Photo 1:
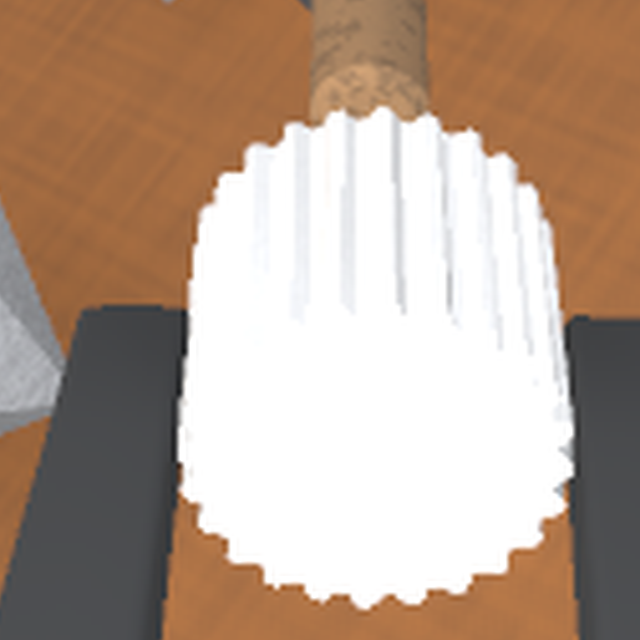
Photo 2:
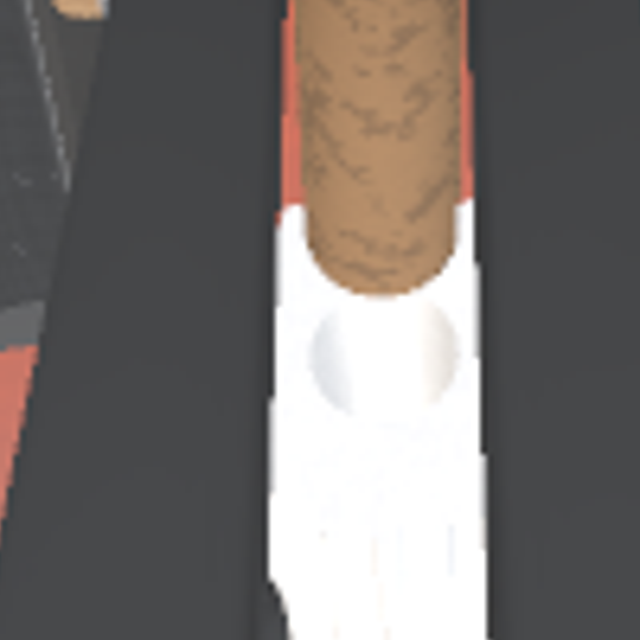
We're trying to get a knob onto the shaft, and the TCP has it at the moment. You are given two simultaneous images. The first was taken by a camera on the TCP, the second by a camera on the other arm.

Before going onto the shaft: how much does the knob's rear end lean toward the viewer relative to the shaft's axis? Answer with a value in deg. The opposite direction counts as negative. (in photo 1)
+5

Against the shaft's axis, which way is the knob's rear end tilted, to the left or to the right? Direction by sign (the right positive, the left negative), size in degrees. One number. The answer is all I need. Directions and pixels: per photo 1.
0

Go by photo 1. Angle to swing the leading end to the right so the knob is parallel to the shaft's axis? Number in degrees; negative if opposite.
0
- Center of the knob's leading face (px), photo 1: (373, 256)
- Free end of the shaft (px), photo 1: (370, 121)
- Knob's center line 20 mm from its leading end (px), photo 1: (376, 461)
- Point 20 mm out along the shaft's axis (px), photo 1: (372, 316)
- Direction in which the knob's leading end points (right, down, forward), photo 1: [0.01, -0.56, 0.83]
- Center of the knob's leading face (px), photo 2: (384, 354)
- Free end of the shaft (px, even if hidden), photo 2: (381, 236)
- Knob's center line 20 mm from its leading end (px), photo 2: (404, 517)
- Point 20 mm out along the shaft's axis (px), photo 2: (384, 399)
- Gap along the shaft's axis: 14 mm
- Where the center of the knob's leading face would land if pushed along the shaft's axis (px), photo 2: (382, 235)
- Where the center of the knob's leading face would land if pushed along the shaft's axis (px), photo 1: (371, 121)

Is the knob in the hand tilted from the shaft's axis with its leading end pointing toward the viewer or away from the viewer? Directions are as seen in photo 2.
Away

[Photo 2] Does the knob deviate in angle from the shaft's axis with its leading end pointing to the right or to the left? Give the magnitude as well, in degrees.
Left, 3°
